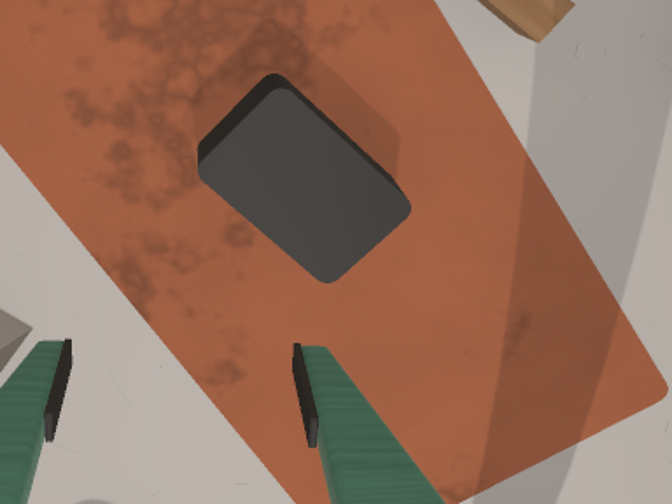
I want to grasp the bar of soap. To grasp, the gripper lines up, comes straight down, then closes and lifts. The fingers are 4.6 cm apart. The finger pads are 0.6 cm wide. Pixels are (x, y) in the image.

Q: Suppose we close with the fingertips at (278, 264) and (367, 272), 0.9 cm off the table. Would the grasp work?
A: No
